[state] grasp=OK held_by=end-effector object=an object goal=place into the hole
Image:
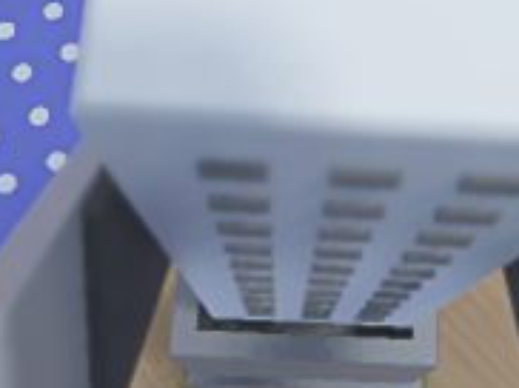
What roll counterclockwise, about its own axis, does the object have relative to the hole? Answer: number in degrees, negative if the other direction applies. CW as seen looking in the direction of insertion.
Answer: 0

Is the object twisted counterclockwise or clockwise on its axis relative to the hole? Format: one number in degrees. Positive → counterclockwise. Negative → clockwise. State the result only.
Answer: 0

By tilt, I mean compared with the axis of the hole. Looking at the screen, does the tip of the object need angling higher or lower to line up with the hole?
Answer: Lower

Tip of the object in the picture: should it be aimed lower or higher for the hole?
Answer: lower

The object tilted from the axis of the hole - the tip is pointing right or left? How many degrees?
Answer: 2° left

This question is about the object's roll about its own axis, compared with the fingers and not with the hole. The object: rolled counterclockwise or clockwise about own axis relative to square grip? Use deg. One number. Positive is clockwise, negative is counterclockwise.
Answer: 0
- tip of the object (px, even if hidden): (315, 272)
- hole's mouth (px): (307, 274)
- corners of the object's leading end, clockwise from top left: (224, 222), (409, 231), (407, 323), (217, 313)
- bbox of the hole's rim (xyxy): [195, 212, 414, 339]
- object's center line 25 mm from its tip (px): (319, 252)
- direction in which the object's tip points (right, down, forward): [-0.06, 0.36, 0.93]
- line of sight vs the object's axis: 8°

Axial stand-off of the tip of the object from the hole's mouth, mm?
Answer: Hard to tell from nearly end-on: roughly 1 to 22 mm. A side view would settle it.
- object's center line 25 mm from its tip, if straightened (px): (315, 247)
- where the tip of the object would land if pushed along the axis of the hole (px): (314, 274)
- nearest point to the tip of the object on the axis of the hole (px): (307, 271)
